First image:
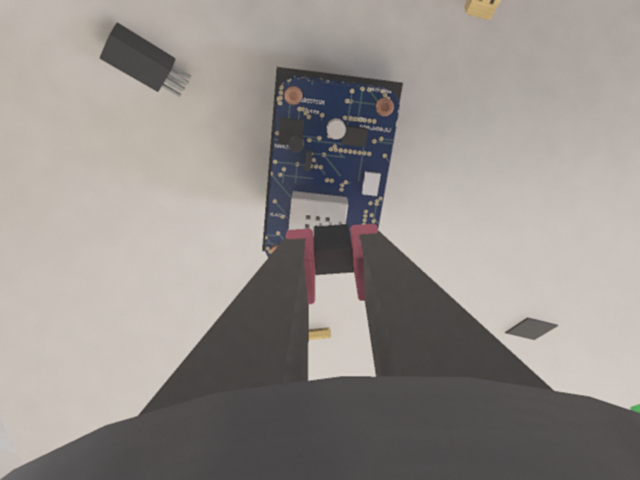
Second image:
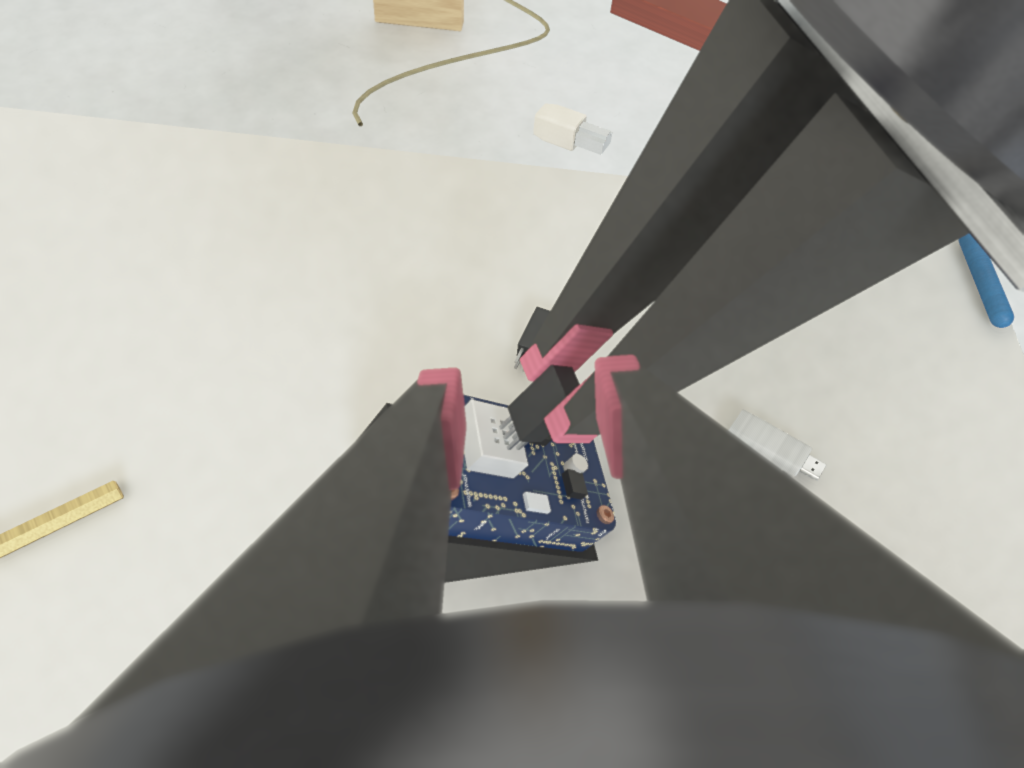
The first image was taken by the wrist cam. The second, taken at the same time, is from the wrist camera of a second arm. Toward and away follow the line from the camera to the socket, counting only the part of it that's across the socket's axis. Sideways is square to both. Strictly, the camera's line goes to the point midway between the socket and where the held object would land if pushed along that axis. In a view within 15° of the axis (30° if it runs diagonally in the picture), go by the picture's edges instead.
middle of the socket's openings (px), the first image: [317, 222]
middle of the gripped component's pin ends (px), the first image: [330, 228]
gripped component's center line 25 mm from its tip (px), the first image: [333, 256]
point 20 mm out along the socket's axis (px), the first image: [317, 244]
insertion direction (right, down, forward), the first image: [0.00, -0.38, 0.92]
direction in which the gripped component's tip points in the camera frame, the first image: [-0.01, -0.37, 0.93]
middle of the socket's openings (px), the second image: [500, 431]
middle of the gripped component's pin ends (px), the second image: [509, 438]
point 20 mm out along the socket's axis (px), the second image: [538, 393]
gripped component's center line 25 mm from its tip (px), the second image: [560, 390]
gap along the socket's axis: 3.6 mm
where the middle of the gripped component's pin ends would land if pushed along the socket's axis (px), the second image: [502, 444]
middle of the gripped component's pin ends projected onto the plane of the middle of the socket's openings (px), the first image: [330, 224]
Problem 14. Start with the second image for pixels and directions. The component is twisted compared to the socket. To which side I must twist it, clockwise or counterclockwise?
Clockwise
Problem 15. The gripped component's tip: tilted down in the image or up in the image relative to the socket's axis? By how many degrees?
up, 1°
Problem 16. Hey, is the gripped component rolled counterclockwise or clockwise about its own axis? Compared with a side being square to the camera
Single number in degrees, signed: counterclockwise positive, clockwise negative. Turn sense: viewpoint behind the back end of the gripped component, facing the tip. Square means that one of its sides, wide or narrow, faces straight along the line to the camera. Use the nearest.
-32
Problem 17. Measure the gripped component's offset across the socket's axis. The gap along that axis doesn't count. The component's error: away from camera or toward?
Toward the camera.
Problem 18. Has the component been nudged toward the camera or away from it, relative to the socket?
Toward it
